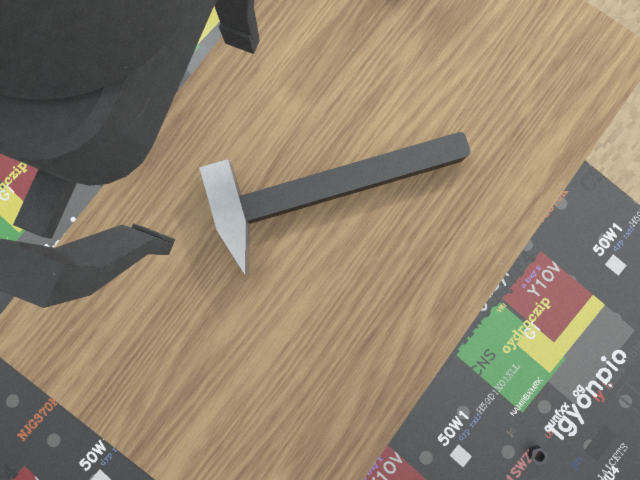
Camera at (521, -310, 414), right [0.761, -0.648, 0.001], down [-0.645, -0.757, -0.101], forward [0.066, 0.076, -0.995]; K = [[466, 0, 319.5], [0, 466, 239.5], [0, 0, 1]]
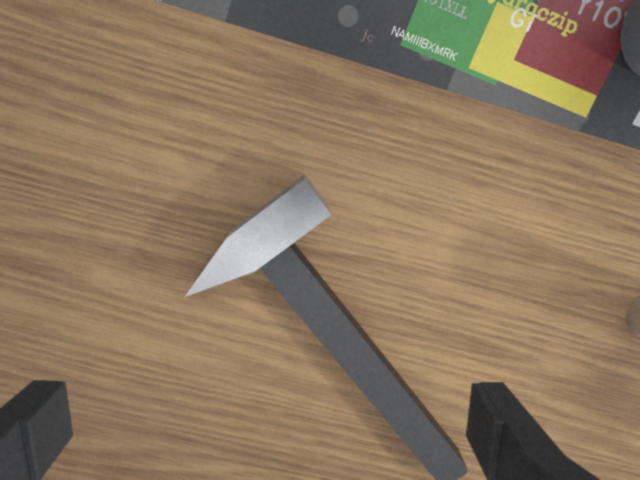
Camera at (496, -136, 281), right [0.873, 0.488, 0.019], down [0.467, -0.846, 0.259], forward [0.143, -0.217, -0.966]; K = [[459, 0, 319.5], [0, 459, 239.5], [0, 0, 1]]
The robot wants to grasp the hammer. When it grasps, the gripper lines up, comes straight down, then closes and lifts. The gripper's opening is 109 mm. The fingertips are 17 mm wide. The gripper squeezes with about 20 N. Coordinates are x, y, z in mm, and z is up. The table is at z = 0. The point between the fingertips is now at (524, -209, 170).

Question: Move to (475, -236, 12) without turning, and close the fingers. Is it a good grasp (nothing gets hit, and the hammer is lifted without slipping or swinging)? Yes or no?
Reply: No

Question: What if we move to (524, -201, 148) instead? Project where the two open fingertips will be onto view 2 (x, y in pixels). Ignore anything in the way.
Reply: (114, 347) and (457, 349)
